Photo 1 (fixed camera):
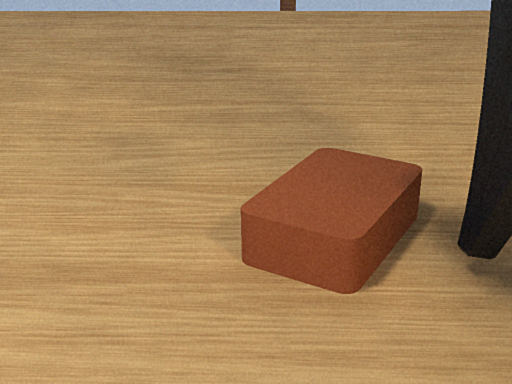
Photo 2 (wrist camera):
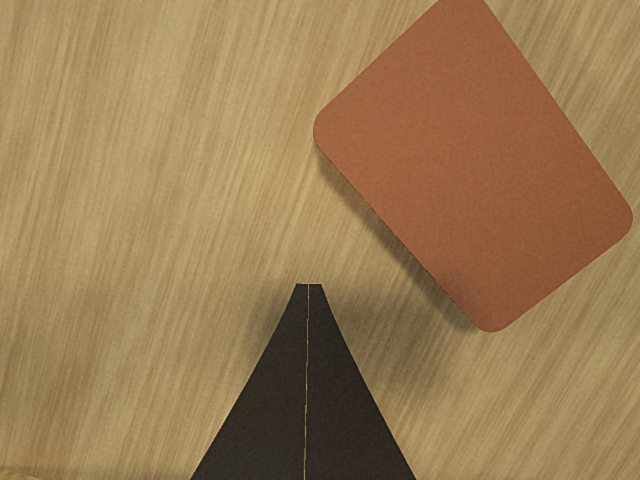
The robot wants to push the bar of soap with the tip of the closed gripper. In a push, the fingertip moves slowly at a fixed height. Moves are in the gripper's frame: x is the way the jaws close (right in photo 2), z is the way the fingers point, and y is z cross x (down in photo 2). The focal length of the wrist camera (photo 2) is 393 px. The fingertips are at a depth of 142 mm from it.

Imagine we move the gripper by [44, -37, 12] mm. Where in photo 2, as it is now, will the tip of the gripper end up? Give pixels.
[439, 191]

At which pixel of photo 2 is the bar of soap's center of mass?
[461, 174]

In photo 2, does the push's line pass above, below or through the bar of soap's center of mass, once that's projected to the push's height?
Through it

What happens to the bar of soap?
It slides along with almost no turn.

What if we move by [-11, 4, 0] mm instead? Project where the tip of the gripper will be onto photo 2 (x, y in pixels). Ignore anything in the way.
[277, 306]
